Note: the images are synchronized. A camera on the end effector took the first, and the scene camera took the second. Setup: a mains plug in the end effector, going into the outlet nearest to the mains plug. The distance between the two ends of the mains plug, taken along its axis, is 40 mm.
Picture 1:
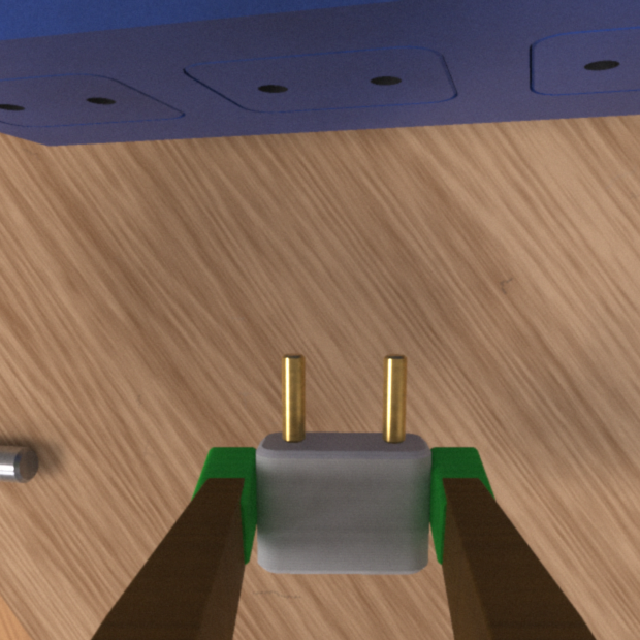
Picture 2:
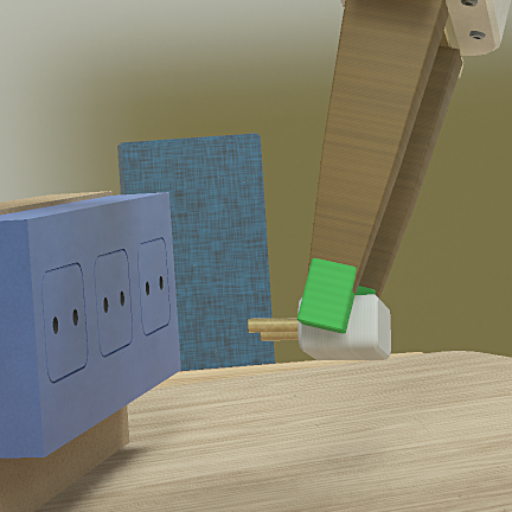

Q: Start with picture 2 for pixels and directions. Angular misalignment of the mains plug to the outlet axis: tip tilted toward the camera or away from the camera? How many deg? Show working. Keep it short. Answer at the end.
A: If it were straight, the mains plug would be seen about 79° from end-on
It's seen about 78° from end-on
Its tail end leans 79 - 78 = 1° toward the camera, so its tip points away from the camera
Answer: 1° away
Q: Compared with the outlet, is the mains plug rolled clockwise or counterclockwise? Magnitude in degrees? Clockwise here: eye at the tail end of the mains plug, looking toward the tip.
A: 15° clockwise
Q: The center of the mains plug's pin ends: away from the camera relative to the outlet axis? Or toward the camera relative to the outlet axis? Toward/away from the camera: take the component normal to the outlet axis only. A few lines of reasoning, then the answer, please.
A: Picture 2: tip at [254, 329], outlet at [114, 301]
Picture 1: tip at [344, 354], outlet at [328, 85]
Let g be the gap along the axis, d the offset away from picture 2's camera, and s the offset downward in picture 2
s ≈ 10.5 mm
In picture 2 it looks 43.3 mm out along the axis: 0.96 g + 0.28 d = 43.3
In picture 1 it looks 3.0 mm across the axis (right is positive): 0.99 d + 0.17 s = 3.0
Solving: g = 44.7 mm, d = 1.2 mm
Answer: Away
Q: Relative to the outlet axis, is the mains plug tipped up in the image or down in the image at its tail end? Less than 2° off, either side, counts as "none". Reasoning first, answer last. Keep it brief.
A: Tip at [254, 329]
30 mm back along its center line: [350, 328]
If it were straight, that would be at [350, 326]
The difference has a component of 1.9 px down in the image
At about 3.27 px/mm, that's 1.9 / 3.27 = 0.6 mm
Its tail end leans asin(0.6 / 30) = 1° that way, so its tip points up in the image
Answer: none
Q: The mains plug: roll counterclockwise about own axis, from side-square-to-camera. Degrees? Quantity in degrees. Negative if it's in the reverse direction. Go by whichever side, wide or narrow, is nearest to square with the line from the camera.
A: -8
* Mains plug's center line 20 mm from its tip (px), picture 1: [343, 458]
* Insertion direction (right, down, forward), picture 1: [0.00, -0.99, -0.16]
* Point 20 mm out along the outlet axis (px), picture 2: [175, 299]
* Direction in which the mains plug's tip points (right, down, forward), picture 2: [-0.95, 0.03, 0.30]
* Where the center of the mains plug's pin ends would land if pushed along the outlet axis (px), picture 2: [116, 334]
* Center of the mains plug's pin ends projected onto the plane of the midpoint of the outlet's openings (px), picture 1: [345, 100]
